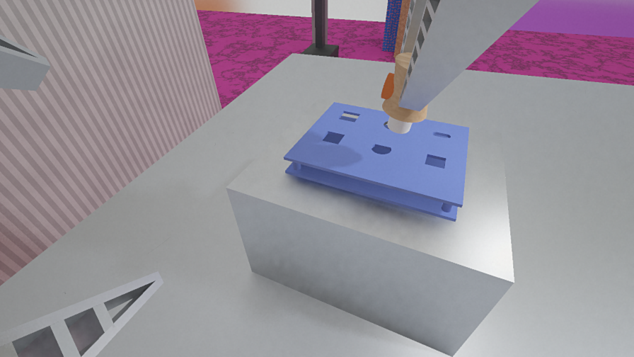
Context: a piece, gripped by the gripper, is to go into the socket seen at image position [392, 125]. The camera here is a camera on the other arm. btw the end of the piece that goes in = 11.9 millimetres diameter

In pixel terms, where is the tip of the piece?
[398, 127]

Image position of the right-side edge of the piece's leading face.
[408, 129]

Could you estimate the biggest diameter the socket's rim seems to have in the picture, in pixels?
18 px

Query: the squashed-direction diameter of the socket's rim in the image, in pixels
9 px

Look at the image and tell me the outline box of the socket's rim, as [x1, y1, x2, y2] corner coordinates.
[384, 121, 401, 129]

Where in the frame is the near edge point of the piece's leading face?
[397, 133]

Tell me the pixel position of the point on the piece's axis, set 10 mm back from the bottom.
[403, 110]

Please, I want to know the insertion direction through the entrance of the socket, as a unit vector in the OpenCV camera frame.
[0.00, 0.76, 0.65]

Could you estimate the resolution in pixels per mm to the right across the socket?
1.5

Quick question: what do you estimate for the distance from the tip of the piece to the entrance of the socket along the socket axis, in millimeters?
24 mm

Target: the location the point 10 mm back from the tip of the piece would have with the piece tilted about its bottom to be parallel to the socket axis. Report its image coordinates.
[401, 109]

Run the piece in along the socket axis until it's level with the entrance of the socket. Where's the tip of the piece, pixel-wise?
[391, 163]

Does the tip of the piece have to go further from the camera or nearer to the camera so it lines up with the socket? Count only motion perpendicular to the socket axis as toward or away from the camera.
Further

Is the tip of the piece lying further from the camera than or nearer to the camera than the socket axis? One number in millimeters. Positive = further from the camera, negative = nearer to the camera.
-45

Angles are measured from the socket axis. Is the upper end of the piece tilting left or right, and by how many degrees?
Right, 7.1 degrees
